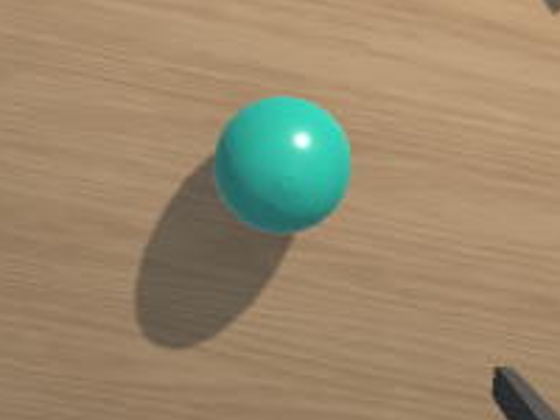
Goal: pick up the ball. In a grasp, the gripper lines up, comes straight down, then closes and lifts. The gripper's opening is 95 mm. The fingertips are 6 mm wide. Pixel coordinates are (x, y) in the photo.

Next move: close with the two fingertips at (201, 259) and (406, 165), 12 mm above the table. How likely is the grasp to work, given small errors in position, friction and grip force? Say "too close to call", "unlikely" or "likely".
unlikely
